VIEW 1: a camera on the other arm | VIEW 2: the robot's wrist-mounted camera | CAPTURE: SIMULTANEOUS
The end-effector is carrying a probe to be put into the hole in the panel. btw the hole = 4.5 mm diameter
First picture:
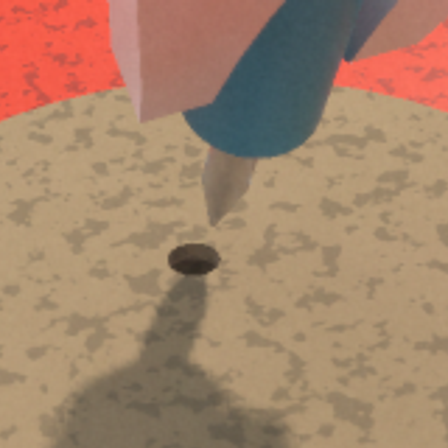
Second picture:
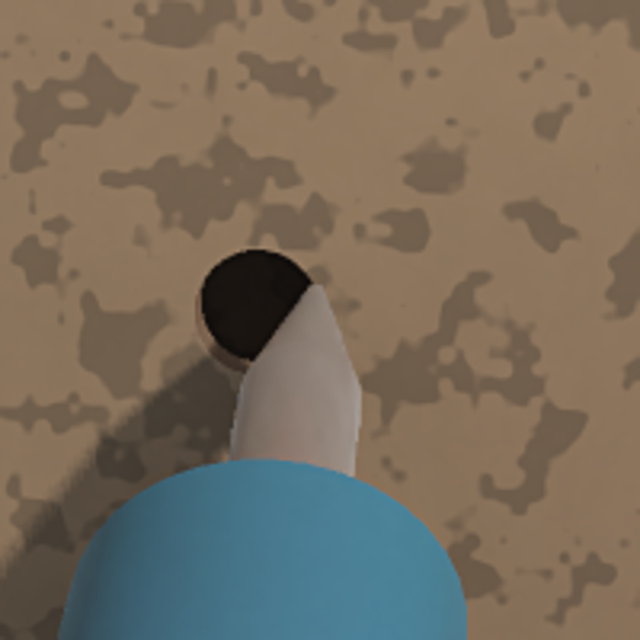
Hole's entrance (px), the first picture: [193, 259]
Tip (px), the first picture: [212, 223]
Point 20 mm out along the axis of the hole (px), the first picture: [198, 44]
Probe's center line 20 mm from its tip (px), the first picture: [259, 64]
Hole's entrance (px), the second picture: [257, 312]
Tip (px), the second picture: [316, 291]
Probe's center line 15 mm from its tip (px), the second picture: [272, 592]
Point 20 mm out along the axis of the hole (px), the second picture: [174, 498]
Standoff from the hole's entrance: 2 mm
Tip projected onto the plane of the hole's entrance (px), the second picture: [321, 277]
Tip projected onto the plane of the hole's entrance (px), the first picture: [212, 243]
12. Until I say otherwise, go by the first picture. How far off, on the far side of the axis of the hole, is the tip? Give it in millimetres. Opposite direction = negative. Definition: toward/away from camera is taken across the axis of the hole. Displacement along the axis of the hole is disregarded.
+2
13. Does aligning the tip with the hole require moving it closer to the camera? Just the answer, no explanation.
Yes
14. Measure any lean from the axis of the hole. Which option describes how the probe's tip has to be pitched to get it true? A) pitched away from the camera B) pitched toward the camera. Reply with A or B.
B
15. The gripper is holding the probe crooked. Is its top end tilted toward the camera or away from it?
toward
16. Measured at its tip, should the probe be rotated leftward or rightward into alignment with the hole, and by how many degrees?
Rightward, 9°
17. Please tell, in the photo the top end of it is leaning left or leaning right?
right
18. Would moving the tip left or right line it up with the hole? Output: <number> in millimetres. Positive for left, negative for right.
+2
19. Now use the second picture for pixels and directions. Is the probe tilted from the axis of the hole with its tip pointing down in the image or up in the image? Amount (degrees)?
Up, 20°
